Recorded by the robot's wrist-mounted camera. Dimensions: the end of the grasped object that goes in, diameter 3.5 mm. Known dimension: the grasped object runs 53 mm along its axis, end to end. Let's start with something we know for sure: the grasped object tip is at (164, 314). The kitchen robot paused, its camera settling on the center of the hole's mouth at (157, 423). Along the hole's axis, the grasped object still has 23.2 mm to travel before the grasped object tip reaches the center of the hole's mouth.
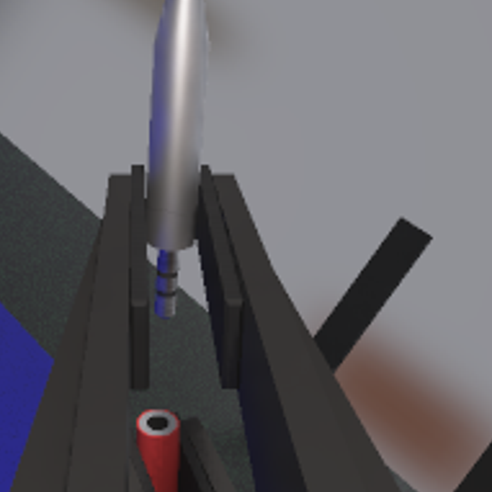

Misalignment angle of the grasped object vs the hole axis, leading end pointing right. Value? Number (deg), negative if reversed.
-3
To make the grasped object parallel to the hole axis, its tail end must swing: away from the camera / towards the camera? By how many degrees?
0 degrees
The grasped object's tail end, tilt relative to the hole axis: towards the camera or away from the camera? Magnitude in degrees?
0 degrees
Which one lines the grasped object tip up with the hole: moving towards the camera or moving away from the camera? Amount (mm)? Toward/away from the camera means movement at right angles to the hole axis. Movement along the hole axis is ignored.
Away, 1 mm
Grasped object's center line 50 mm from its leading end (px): (183, 16)
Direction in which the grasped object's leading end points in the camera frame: [-0.04, 0.94, 0.35]
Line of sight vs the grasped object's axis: 59 degrees
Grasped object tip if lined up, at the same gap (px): (158, 311)
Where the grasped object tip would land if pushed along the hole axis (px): (163, 426)
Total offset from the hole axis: 1 mm
